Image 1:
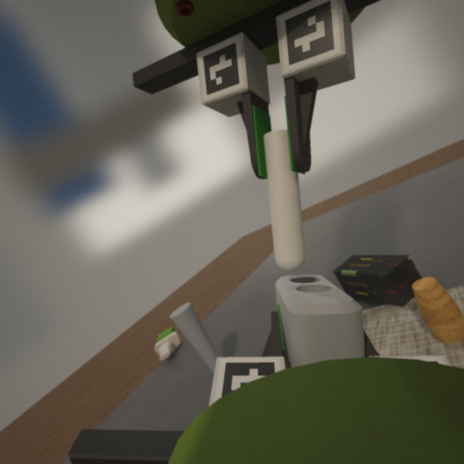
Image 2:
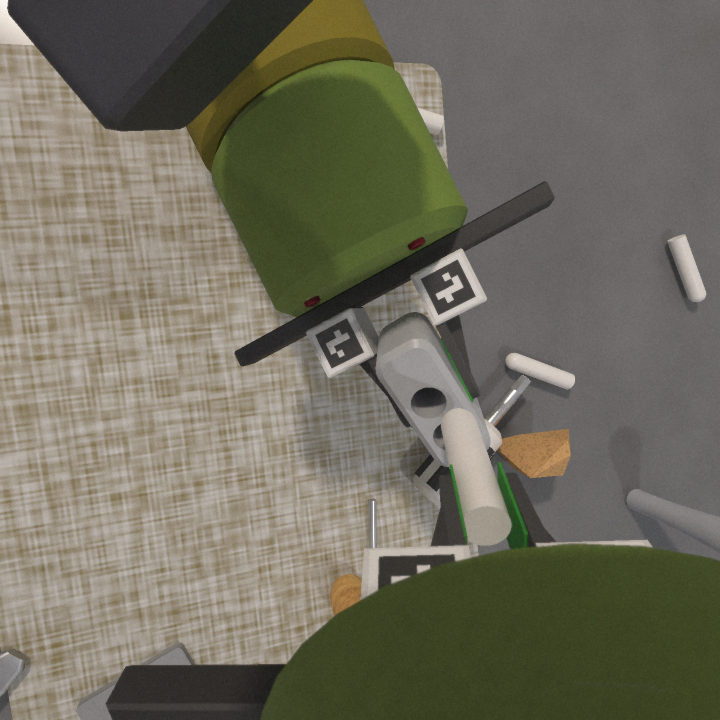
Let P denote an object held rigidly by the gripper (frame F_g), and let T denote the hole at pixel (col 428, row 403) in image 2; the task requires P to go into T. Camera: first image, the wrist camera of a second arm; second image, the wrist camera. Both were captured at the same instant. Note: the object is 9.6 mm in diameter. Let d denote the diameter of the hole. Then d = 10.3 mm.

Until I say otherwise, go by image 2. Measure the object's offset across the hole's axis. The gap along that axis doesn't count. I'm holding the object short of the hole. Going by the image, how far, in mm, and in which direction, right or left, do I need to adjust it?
7.1 mm, left

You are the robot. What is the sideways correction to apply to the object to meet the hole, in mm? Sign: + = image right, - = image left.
-7.1 mm

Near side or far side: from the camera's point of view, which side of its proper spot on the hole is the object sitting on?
Far side

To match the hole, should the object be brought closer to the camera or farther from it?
Closer

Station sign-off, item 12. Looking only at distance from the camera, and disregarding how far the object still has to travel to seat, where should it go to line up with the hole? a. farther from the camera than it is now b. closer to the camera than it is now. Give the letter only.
b
